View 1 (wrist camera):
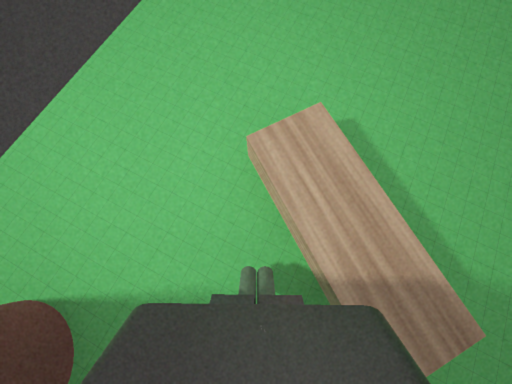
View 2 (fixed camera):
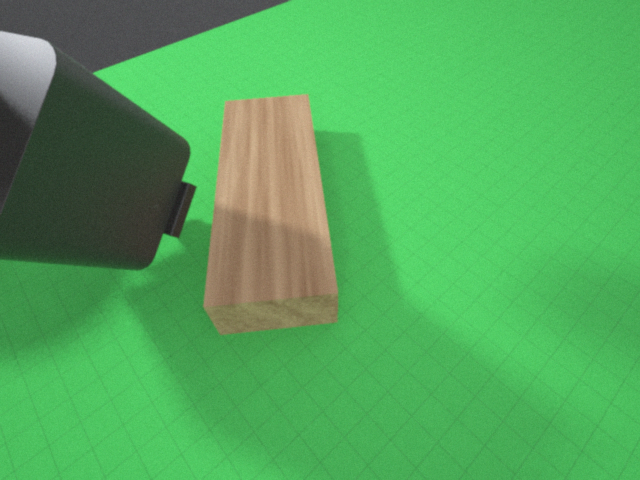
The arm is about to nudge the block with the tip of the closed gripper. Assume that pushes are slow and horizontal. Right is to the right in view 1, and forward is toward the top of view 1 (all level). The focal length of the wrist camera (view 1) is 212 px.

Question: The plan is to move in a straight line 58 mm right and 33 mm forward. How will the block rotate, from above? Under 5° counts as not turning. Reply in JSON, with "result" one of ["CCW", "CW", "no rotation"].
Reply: {"result": "no rotation"}

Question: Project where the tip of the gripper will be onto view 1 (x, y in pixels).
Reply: (349, 220)

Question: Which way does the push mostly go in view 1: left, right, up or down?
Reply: right
